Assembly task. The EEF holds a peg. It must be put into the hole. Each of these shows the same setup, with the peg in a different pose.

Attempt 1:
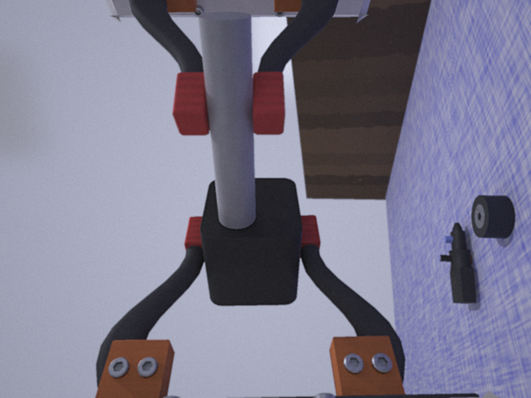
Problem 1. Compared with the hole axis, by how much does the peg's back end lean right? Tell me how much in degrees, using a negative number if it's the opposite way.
0.0
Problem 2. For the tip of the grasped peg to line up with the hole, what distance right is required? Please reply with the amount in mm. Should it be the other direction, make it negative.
0.0
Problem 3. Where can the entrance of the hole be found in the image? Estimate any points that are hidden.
x=237, y=217
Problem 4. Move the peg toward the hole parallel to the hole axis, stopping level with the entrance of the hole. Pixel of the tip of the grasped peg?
x=237, y=217

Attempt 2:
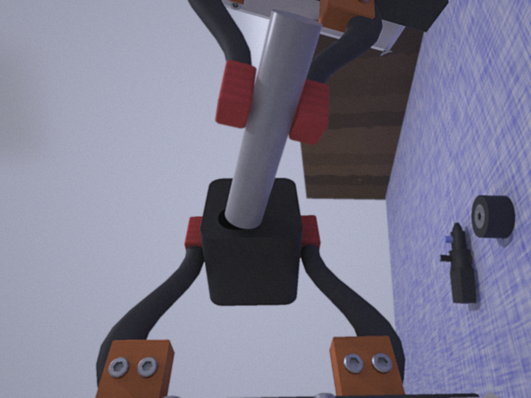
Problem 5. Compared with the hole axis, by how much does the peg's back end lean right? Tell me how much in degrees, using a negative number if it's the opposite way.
14.2
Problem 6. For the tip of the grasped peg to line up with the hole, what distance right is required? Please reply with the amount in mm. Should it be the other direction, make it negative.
-2.1
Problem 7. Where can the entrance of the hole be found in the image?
x=237, y=217
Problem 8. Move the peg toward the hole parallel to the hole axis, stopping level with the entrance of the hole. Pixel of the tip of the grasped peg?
x=243, y=220
